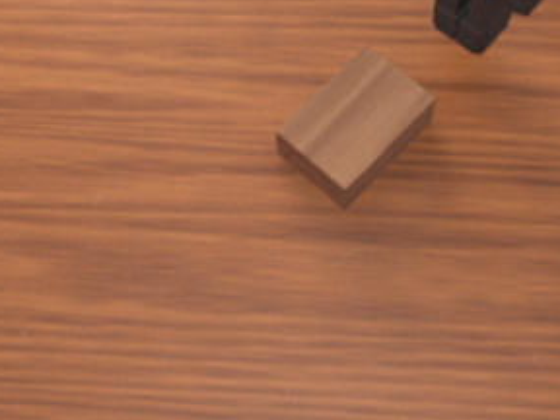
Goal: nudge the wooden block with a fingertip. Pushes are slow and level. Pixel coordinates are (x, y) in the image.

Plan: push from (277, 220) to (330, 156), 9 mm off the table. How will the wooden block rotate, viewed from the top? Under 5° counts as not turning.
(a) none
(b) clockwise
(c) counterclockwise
a
